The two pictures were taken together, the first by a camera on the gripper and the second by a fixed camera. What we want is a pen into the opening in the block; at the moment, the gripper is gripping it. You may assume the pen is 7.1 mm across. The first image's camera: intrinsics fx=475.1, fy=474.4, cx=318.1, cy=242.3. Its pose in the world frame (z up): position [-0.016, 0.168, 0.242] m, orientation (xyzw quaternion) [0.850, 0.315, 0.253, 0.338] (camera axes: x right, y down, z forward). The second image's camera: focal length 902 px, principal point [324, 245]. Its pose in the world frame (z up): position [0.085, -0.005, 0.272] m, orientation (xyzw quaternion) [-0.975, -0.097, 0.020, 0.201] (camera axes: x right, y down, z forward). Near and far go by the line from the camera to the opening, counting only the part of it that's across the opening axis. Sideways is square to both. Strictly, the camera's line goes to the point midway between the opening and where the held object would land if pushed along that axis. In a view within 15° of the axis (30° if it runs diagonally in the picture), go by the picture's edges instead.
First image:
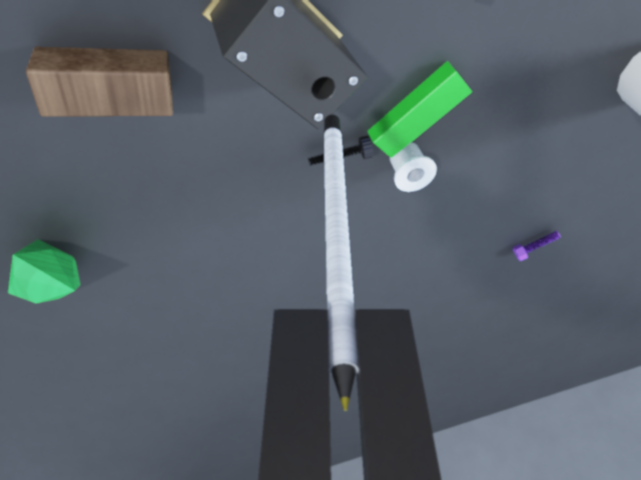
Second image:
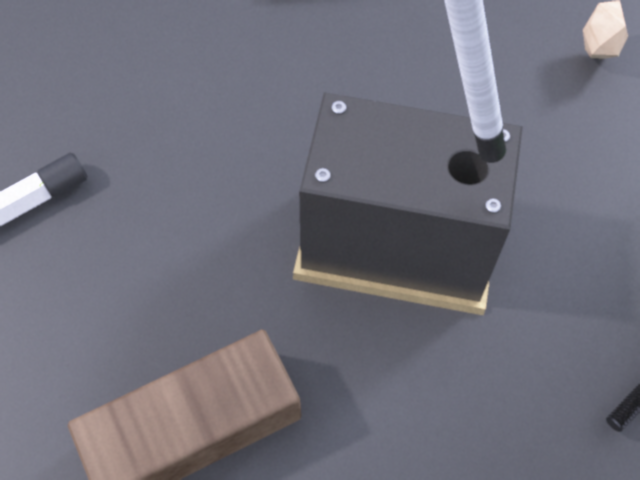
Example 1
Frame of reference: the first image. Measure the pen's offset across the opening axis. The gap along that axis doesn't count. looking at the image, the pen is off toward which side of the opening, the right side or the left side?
the left side

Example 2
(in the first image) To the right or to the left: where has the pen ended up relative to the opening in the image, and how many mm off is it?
To the left, 3.7 mm

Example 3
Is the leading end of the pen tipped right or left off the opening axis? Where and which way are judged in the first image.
Right

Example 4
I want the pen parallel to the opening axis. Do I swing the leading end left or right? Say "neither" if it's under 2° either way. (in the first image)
Left

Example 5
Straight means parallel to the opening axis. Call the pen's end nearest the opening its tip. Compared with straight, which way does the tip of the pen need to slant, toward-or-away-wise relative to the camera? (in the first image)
Toward the camera

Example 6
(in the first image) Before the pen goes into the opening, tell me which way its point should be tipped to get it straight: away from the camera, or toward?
Toward

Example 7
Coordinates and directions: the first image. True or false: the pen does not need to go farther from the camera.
True

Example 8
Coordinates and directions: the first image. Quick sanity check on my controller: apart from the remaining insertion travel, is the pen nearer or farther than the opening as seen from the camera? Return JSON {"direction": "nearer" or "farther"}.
{"direction": "farther"}

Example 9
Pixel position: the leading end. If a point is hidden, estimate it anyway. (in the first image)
[331, 120]

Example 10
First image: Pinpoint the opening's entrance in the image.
[323, 88]

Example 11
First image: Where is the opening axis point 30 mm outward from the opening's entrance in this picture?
[343, 122]

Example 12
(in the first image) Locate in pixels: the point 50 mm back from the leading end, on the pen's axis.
[334, 183]

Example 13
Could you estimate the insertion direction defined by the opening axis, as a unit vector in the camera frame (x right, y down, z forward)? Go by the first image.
[-0.27, -0.69, 0.67]

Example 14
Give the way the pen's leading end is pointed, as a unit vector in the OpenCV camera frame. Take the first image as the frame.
[0.00, -0.65, 0.76]

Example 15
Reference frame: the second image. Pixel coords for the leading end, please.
[492, 152]

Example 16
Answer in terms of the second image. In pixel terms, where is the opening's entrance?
[468, 166]

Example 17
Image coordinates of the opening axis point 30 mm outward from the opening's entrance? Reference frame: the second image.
[487, 101]

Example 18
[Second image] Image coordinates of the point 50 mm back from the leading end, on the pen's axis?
[471, 40]

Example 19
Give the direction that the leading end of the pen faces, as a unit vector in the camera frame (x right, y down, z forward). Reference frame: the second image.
[0.26, 0.37, 0.89]

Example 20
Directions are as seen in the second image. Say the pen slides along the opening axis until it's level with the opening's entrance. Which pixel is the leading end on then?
[481, 185]

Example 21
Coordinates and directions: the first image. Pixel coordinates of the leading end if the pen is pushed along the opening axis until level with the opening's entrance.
[321, 102]
